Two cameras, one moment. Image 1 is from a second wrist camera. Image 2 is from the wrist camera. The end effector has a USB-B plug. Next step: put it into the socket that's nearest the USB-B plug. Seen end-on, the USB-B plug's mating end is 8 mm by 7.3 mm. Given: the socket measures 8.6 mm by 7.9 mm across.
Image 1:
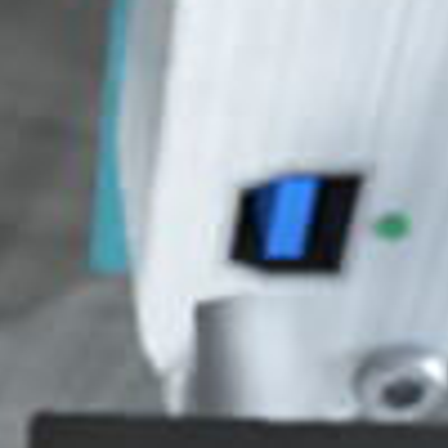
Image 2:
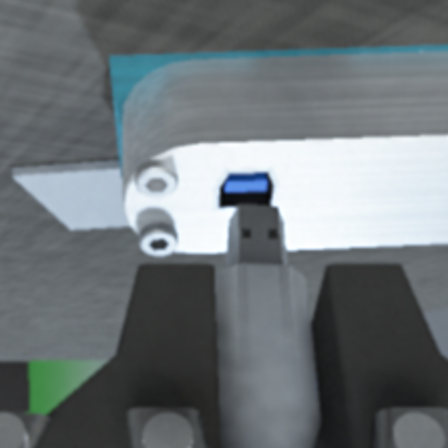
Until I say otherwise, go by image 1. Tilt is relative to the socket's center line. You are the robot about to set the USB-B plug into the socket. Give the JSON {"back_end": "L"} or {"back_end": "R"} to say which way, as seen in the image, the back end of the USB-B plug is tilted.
{"back_end": "L"}
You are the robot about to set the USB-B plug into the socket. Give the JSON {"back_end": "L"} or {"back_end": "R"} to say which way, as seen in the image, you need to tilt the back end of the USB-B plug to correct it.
{"back_end": "R"}
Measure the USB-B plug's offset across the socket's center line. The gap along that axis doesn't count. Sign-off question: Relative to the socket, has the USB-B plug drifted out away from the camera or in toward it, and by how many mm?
In toward the camera, 1 mm
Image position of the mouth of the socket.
[292, 225]
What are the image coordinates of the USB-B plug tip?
[246, 334]
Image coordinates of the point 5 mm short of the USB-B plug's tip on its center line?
[248, 397]
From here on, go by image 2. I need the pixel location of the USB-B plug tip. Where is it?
[255, 223]
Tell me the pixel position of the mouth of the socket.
[246, 190]
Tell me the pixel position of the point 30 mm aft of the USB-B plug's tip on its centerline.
[264, 405]
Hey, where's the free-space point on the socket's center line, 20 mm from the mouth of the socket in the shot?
[259, 297]
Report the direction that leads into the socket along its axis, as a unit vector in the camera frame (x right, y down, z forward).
[-0.04, -0.85, 0.52]
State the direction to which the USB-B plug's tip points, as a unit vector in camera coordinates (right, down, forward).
[0.03, -0.80, 0.60]
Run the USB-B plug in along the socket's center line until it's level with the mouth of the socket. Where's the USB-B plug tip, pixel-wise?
[248, 169]
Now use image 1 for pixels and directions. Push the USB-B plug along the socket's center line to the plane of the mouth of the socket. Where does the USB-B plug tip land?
[225, 225]
